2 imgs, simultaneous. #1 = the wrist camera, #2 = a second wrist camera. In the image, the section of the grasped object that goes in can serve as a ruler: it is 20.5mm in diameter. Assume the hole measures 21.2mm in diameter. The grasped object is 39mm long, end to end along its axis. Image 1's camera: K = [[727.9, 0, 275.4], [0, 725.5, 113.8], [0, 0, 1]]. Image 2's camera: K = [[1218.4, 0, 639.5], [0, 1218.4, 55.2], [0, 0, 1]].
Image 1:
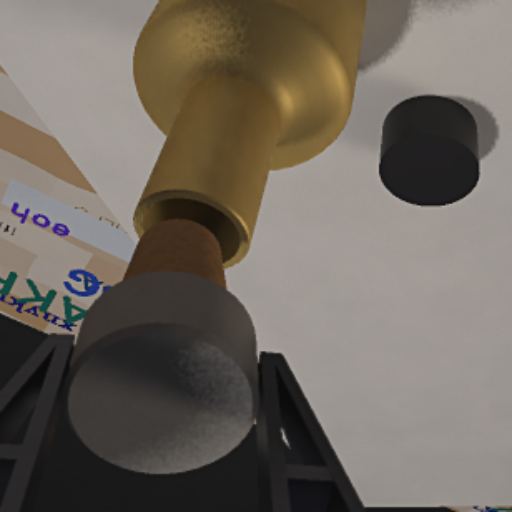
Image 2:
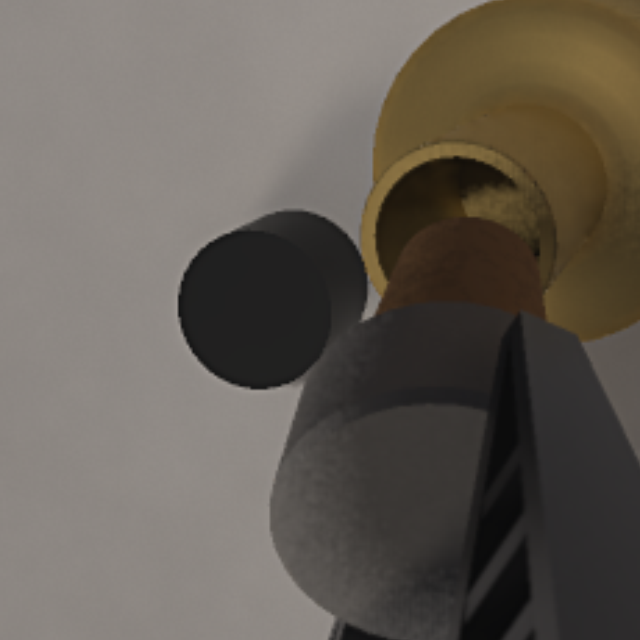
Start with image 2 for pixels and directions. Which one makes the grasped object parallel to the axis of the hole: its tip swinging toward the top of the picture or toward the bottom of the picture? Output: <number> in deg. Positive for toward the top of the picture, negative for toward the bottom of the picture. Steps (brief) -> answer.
Tip at (467, 279)
30 mm back along its center line: (445, 456)
If it were straight, that would be at (379, 362)
The difference has a component of 98.7 px toward the bottom of the picture
At about 10.52 px/mm, that's 98.7 / 10.52 = 9.4 mm
Its tail end leans asin(9.4 / 30) = 18° that way, so its tip points toward the top of the picture
So: -18

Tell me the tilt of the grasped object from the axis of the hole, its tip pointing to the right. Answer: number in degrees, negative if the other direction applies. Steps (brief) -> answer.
Tip at (467, 279)
30 mm back along its center line: (445, 456)
If it were straight, that would be at (379, 362)
The difference has a component of 57.5 px to the right
At about 10.44 px/mm, that's 57.5 / 10.44 = 5.5 mm
Its tail end leans asin(5.5 / 30) = 11° that way, so its tip points to the left
So: -11

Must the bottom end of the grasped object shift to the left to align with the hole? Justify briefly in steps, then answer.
Tip at (467, 279), hole at (456, 240)
Gap along the axis ≈ 9.9 mm
Pushed straight in, it lands at (489, 259)
Its miss has a component of 32.6 px to the right
Scale that way ≈ 7.82 px/mm
Offset = 32.6 / 7.82 = 4.2 mm
So: yes

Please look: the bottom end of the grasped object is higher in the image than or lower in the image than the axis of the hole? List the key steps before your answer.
Tip at (467, 279), hole at (456, 240)
Gap along the axis ≈ 9.9 mm
Pushed straight in, it lands at (489, 259)
Its miss has a component of 17.4 px toward the bottom of the picture
Scale that way ≈ 7.92 px/mm
Offset = 17.4 / 7.92 = 2.2 mm
So: lower
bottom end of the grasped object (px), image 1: (178, 256)
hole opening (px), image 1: (191, 233)
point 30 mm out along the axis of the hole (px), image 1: (147, 359)
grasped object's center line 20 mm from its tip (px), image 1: (170, 321)
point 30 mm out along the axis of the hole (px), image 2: (372, 307)
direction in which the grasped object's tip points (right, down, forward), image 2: [-0.06, -0.38, 0.92]
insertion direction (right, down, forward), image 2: [0.13, -0.07, 0.99]
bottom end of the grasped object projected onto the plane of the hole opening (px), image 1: (191, 218)

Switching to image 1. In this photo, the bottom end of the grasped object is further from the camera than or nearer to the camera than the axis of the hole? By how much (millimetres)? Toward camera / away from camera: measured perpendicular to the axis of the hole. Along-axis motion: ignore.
4.6 mm nearer

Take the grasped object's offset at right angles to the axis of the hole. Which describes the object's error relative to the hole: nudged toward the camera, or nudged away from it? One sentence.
It's nudged toward the camera.

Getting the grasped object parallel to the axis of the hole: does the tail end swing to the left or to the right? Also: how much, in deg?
7 degrees left

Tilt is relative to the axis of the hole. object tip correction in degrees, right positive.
7
